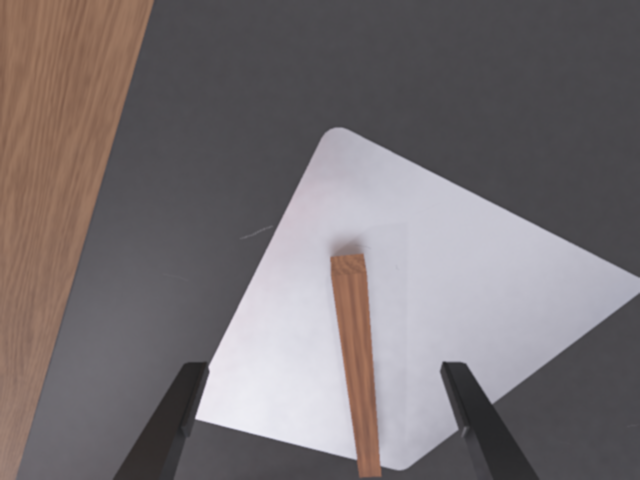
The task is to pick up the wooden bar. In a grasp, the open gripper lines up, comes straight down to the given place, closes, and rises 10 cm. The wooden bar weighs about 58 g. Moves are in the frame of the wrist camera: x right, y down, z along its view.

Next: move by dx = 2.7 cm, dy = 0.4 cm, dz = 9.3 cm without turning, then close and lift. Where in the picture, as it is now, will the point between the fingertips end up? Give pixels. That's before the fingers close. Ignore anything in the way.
[363, 321]

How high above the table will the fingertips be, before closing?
1.0 cm

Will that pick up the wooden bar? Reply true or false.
true

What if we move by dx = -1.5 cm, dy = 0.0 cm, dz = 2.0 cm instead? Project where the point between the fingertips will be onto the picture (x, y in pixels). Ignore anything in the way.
[289, 350]

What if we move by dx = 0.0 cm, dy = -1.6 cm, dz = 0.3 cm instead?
[324, 323]

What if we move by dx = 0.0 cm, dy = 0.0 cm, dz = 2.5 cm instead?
[323, 346]

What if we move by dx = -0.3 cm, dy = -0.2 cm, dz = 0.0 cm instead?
[316, 362]

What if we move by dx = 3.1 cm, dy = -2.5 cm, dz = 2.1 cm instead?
[392, 292]

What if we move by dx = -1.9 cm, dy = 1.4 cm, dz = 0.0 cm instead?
[276, 402]

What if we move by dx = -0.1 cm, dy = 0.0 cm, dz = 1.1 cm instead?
[322, 356]
